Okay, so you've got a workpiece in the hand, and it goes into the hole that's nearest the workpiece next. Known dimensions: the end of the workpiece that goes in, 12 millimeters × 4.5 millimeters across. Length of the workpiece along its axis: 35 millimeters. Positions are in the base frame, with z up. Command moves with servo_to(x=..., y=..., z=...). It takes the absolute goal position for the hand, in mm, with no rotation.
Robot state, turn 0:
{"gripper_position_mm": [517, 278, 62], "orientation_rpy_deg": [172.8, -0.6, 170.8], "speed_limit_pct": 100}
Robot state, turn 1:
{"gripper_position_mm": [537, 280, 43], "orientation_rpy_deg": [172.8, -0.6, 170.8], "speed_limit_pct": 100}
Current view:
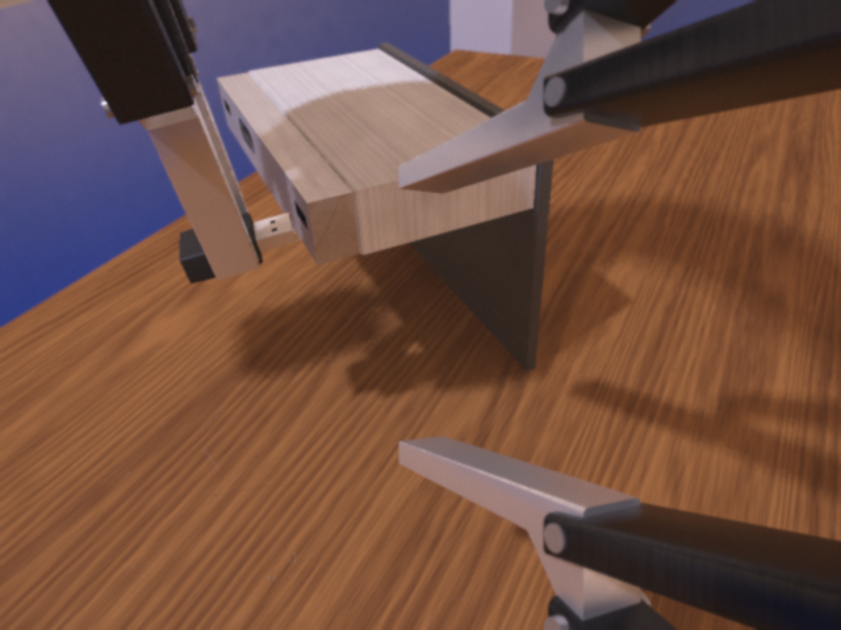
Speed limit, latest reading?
100%
